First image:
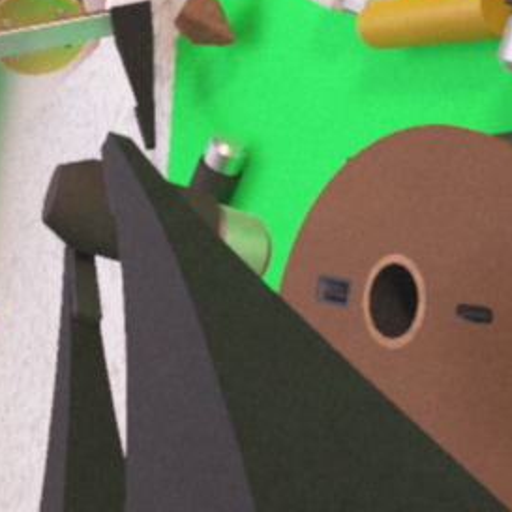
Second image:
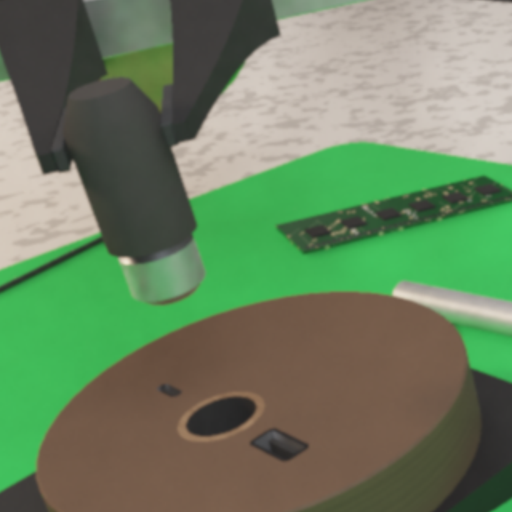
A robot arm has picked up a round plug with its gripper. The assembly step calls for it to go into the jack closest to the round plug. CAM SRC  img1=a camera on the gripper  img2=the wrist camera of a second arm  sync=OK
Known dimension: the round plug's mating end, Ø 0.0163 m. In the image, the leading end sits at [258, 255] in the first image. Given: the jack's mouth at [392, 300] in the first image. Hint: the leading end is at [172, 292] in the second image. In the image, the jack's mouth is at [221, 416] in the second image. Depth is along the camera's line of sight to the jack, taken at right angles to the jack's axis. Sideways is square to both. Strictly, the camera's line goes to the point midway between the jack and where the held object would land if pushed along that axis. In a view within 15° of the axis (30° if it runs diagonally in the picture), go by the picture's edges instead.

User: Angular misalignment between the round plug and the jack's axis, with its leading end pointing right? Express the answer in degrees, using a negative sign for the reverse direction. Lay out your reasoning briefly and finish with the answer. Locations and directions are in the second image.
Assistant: Leading end at [172, 292]
30 mm back along its center line: [128, 168]
If it were straight, that would be at [130, 168]
The difference has a component of 2.5 px left
At about 4.98 px/mm, that's 2.5 / 4.98 = 0.5 mm
Its back end leans asin(0.5 / 30) = 1° that way, so its leading end points right
Answer: 1
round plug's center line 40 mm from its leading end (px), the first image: [86, 203]
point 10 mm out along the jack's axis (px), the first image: [351, 288]
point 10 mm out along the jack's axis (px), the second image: [209, 379]
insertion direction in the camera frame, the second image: [0.16, 0.88, 0.44]
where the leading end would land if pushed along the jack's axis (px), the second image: [214, 417]
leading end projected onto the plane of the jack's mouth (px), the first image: [395, 294]
